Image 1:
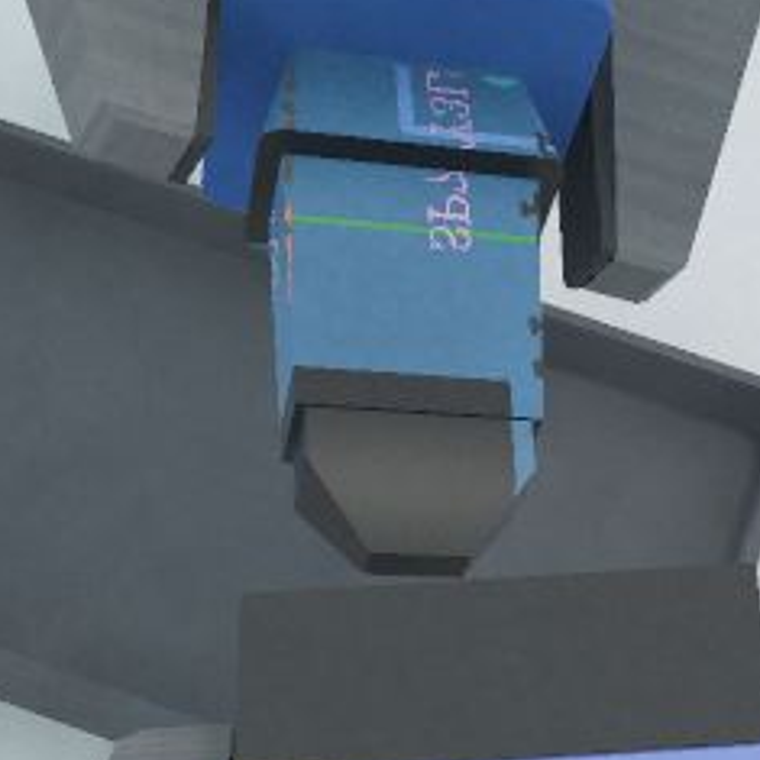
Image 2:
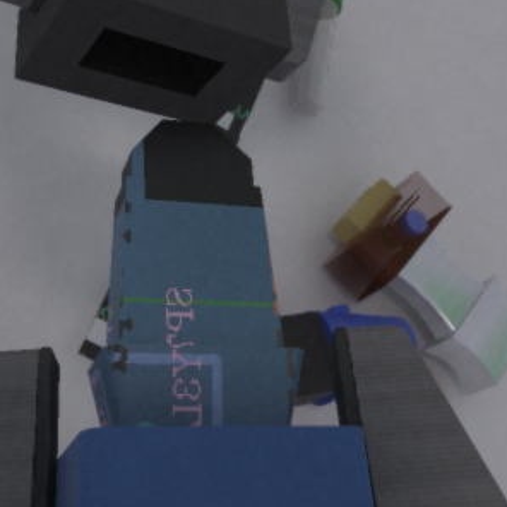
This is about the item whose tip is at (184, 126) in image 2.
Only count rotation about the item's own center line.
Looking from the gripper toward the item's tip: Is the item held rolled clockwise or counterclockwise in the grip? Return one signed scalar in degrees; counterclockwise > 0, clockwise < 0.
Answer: -15.8

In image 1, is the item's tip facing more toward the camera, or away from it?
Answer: Toward
